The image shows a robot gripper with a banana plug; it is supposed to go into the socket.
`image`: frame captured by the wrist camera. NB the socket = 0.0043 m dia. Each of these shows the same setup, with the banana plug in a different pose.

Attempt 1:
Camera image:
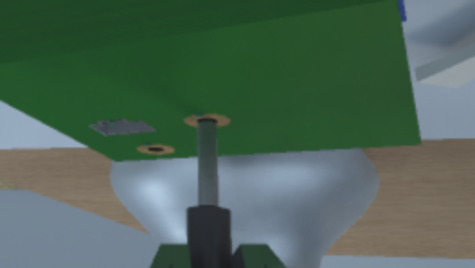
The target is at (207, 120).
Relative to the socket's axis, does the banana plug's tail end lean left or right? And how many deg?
0°

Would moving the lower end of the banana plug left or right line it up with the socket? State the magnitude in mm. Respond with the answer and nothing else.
0.0 mm

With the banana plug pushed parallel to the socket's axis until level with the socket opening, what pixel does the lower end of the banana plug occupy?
(206, 120)

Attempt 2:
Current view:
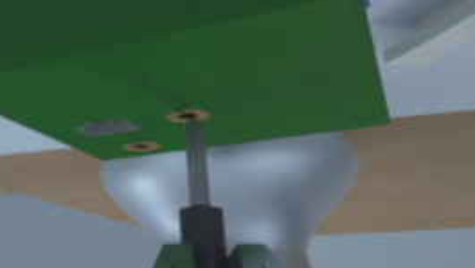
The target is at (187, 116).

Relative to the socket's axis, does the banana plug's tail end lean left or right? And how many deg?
0°

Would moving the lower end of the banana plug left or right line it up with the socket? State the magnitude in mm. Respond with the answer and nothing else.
left, 1.1 mm

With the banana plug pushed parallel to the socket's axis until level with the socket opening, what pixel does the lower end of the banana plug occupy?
(192, 109)

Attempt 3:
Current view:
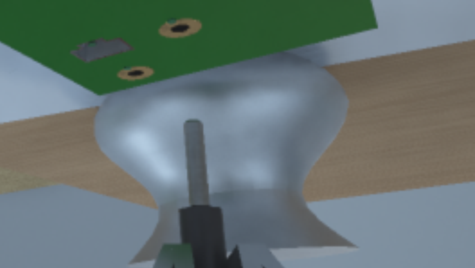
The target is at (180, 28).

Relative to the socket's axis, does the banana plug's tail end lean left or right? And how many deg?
left, 3°

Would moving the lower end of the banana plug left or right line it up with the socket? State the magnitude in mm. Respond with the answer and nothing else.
right, 0.2 mm

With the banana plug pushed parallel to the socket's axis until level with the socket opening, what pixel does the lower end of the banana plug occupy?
(179, 30)

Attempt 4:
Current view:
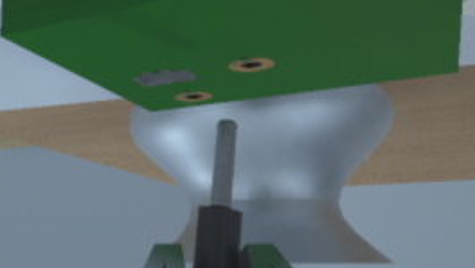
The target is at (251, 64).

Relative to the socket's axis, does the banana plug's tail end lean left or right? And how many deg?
left, 9°

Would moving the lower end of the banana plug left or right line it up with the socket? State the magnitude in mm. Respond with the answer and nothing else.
right, 5.8 mm

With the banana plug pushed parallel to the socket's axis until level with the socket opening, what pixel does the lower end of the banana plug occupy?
(222, 65)

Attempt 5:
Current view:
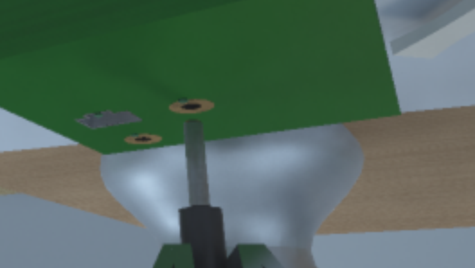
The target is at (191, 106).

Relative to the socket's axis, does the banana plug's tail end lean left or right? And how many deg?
0°

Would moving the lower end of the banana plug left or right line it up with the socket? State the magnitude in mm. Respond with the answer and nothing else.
0.0 mm

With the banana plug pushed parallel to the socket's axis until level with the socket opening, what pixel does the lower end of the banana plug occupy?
(191, 106)

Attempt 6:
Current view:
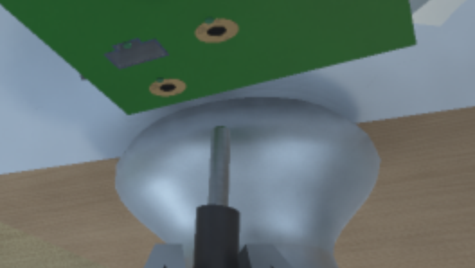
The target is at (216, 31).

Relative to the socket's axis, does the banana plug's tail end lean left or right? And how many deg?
left, 9°

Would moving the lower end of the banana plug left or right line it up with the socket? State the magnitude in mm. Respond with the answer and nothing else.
right, 2.2 mm

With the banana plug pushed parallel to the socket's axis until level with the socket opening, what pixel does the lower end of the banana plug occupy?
(209, 48)

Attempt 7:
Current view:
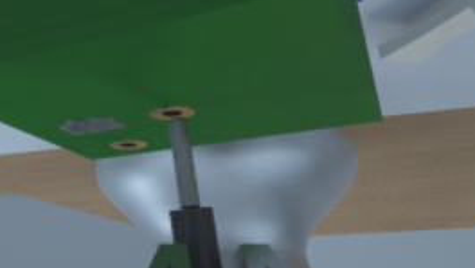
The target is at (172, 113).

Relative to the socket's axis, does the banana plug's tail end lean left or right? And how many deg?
right, 4°

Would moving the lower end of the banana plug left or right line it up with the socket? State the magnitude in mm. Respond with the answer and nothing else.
left, 0.9 mm

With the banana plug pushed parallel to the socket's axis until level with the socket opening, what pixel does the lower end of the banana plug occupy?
(176, 107)

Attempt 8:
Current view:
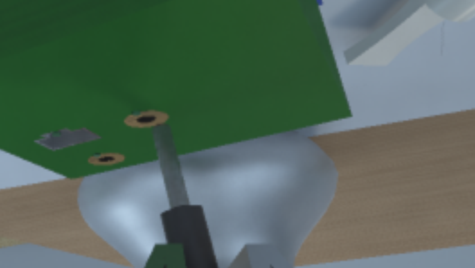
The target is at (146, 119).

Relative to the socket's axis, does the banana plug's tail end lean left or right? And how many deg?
right, 6°

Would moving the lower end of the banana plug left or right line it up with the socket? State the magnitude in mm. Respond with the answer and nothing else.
left, 2.8 mm

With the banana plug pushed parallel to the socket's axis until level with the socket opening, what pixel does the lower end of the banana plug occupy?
(159, 117)
